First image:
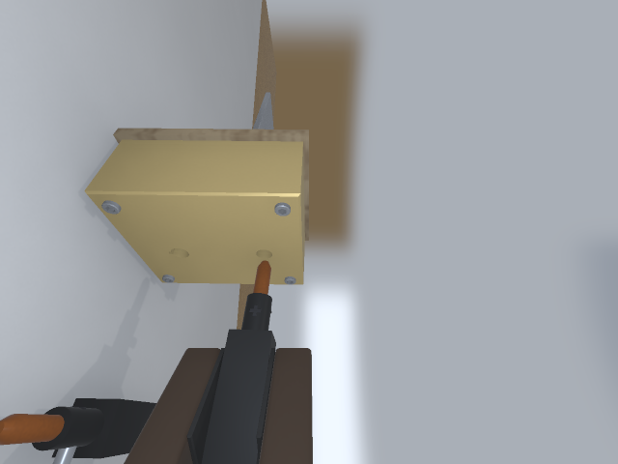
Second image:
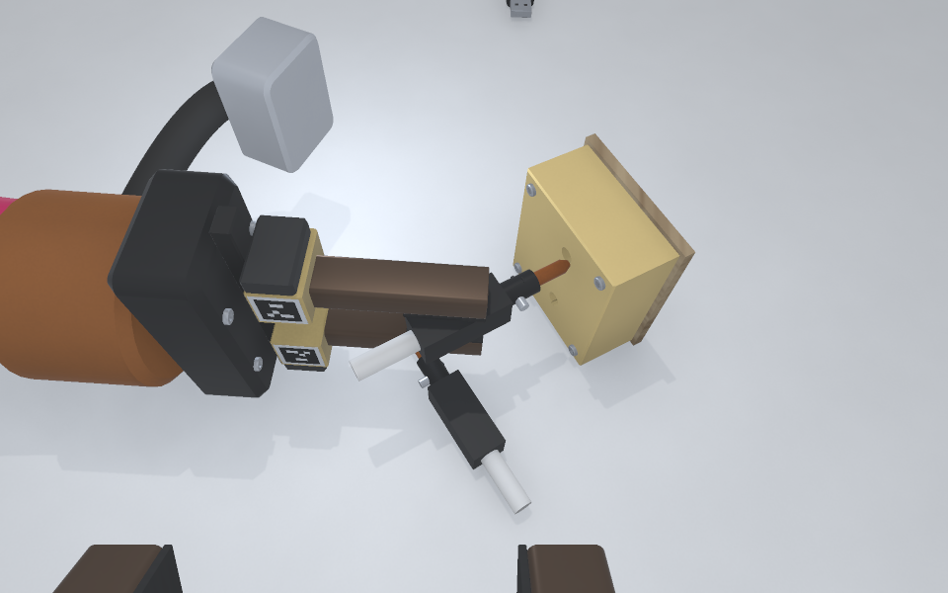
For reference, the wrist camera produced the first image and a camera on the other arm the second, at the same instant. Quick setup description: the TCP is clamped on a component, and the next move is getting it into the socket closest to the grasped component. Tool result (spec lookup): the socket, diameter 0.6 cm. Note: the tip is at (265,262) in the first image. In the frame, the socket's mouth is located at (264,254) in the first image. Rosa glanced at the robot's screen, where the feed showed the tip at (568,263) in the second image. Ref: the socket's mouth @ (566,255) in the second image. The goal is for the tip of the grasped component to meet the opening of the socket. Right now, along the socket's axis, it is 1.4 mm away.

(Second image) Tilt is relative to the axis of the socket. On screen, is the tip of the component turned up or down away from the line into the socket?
up
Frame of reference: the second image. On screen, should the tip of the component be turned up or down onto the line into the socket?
down
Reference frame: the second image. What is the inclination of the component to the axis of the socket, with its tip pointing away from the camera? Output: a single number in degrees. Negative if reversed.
-0.5
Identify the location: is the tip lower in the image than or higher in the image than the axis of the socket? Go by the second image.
lower
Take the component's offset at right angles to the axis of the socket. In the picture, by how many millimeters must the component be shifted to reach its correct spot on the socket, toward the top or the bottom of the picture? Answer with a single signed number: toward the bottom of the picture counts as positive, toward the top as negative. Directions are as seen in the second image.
-3 mm
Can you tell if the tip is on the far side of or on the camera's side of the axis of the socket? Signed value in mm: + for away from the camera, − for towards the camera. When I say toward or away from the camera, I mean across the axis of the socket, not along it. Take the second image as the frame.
-2
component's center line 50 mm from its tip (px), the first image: (241,421)
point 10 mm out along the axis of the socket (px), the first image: (261,278)
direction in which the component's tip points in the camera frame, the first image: [0.04, -0.80, 0.59]
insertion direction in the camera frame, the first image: [0.02, -0.78, 0.62]
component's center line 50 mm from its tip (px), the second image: (442,326)
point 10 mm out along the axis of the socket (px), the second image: (542,265)
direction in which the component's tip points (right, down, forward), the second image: [0.87, -0.43, 0.26]
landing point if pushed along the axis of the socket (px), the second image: (571,261)
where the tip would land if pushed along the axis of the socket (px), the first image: (265,259)
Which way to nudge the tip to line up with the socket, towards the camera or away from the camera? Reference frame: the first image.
towards
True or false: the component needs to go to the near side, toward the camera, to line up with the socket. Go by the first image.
True
